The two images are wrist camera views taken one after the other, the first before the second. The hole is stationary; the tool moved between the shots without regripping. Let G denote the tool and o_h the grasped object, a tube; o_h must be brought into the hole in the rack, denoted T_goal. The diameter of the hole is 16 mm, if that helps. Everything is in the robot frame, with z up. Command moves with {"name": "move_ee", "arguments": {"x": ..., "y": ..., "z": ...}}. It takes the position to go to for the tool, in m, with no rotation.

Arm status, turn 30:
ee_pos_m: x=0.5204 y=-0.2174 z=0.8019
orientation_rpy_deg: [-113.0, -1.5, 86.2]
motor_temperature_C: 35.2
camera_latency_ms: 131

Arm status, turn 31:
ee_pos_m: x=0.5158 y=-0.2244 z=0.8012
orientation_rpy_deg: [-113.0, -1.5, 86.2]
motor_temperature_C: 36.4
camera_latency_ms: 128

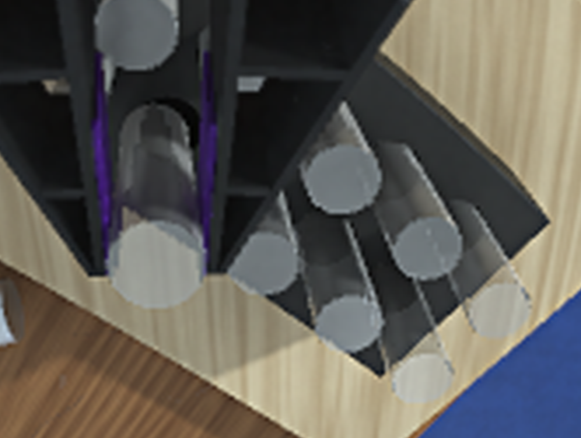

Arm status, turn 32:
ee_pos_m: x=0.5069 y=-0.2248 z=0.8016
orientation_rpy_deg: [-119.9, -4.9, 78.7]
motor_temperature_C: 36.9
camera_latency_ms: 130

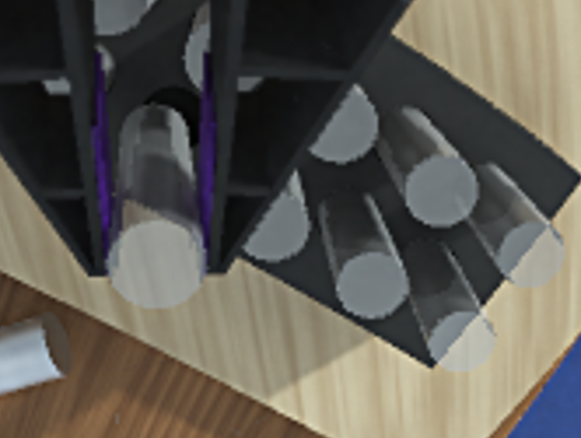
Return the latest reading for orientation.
[-119.9, -4.9, 78.7]

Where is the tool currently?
x=0.5069 y=-0.2248 z=0.8016

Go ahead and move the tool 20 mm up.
{"name": "move_ee", "arguments": {"x": 0.5069, "y": -0.2248, "z": 0.8216}}

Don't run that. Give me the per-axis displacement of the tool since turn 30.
x=-0.0135 y=-0.0074 z=-0.0003
